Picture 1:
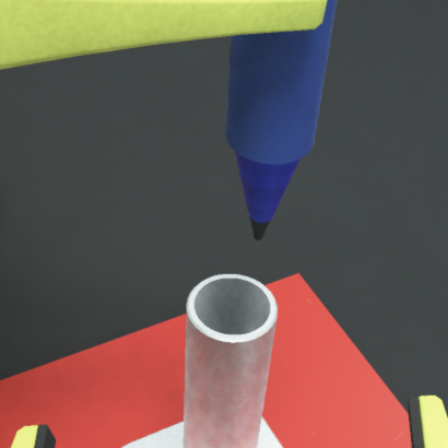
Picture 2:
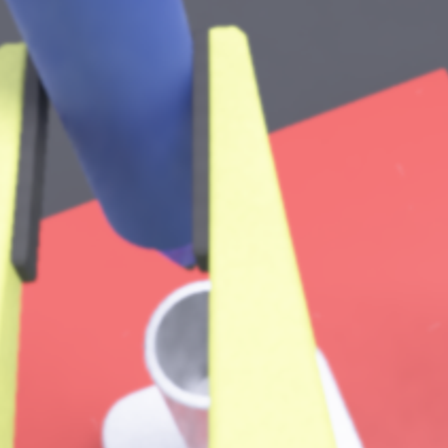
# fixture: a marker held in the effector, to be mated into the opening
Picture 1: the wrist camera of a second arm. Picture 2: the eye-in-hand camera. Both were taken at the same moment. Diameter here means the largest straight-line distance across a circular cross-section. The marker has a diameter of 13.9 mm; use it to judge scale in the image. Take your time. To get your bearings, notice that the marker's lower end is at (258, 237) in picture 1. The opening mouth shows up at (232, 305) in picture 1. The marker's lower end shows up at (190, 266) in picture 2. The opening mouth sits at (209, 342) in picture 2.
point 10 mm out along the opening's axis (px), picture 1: (235, 268)
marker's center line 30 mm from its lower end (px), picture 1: (275, 86)
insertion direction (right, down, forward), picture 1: [-0.10, 0.57, 0.81]
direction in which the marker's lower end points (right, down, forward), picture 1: [-0.10, 0.57, 0.81]
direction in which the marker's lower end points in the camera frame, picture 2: [0.13, 0.51, 0.85]
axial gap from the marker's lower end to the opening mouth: 17.0 mm
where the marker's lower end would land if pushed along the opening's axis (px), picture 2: (207, 315)
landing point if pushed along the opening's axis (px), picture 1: (250, 303)
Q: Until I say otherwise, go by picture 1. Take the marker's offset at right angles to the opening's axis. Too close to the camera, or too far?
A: Too far.
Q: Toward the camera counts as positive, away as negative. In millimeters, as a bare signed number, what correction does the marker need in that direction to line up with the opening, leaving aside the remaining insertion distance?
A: 1.0
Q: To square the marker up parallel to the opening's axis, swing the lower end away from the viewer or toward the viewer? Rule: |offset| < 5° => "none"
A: none
